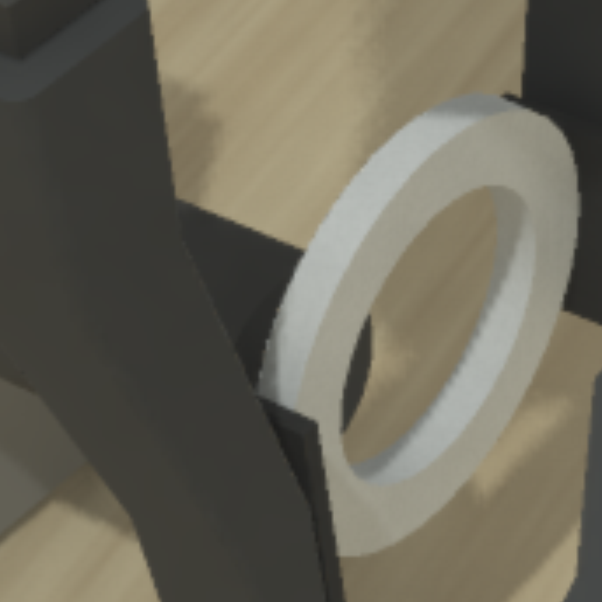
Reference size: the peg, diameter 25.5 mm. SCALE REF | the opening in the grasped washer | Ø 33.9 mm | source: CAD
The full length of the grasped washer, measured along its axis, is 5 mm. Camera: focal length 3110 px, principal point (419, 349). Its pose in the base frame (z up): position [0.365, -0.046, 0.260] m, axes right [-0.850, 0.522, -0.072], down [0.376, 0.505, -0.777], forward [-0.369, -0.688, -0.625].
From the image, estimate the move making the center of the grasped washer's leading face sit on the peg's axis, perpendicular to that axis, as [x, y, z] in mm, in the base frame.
[10.7, 4.2, -2.7]

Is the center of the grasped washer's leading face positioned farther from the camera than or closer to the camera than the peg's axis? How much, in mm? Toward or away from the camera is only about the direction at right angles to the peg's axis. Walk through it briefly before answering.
Leading end at (401, 317), peg at (308, 385)
Gap along the axis ≈ 3.6 mm
Pushed straight on, it lands at (374, 306)
Its miss has a component of 29.8 px farther from the camera
Scale that way ≈ 5.08 px/mm
Offset = 29.8 / 5.08 = 5.9 mm
Final answer: 5.9 mm farther

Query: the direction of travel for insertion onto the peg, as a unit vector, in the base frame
[0.36, -0.93, 0.00]

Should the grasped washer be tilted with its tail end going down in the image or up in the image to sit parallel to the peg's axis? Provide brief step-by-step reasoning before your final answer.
Leading end at (401, 317)
10 mm back along its center line: (479, 356)
If it were straight, that would be at (479, 349)
The difference has a component of 5.5 px down in the image
At about 9.75 px/mm, that's 5.5 / 9.75 = 0.6 mm
Its tail end leans asin(0.6 / 10) = 3° that way, so its leading end points up in the image
Final answer: up

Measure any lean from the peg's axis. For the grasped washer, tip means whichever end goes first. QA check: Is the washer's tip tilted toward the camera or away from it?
The tip is tilted 4° toward the camera.

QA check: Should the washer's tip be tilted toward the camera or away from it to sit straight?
The tip should be tilted 4° away from the camera.

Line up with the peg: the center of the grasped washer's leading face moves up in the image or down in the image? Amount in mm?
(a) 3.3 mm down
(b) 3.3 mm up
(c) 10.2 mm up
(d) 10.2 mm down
d
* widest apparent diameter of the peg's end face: 208 px
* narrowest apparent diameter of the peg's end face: 110 px
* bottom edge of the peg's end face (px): (268, 481)
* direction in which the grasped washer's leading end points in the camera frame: [-0.80, -0.40, 0.45]
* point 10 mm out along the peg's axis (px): (385, 418)
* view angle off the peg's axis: 58°
